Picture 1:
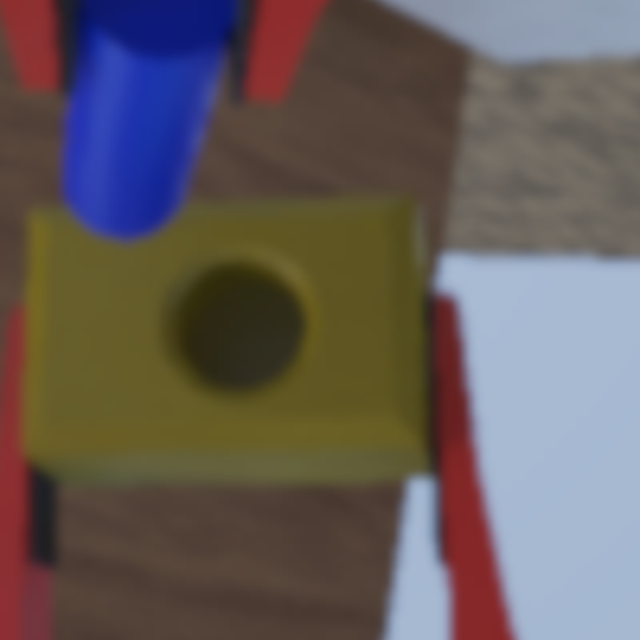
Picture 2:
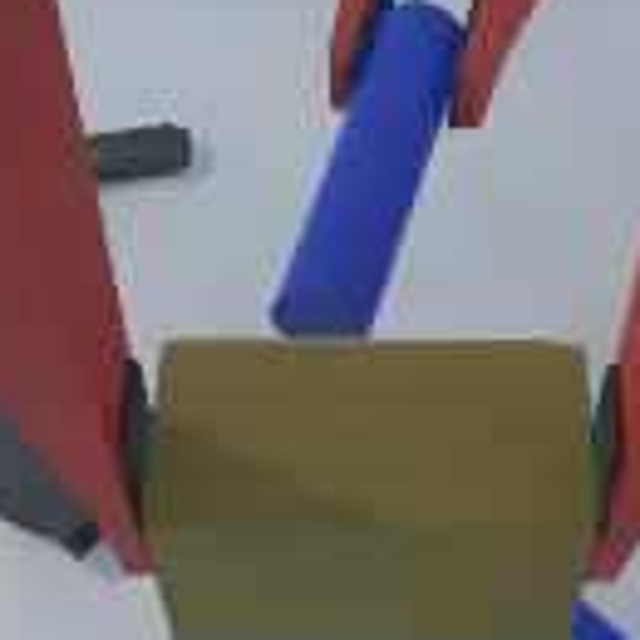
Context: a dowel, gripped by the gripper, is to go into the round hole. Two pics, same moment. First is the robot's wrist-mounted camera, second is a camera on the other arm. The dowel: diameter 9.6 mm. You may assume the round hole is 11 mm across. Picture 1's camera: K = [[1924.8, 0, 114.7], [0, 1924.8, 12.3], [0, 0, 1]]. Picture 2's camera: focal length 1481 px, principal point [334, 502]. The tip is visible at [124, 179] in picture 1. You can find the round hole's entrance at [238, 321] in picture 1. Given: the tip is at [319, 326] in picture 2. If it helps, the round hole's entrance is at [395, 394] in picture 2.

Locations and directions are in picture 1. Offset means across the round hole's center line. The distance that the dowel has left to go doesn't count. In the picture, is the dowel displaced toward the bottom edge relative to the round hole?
No
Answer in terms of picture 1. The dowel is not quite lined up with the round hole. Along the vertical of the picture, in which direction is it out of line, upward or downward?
Upward
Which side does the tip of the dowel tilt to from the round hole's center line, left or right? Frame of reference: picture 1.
left
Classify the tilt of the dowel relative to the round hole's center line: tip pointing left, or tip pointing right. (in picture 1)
left
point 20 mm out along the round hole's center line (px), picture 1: [198, 257]
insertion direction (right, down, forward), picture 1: [0.20, 0.38, 0.90]
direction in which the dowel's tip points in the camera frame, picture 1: [-0.05, 0.38, 0.92]
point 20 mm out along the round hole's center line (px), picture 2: [396, 210]
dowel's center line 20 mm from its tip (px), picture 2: [375, 169]
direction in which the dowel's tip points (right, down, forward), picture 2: [-0.28, 0.84, -0.46]
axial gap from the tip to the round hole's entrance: 1.31 cm
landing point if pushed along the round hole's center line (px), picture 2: [314, 445]
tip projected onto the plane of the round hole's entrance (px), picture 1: [155, 225]
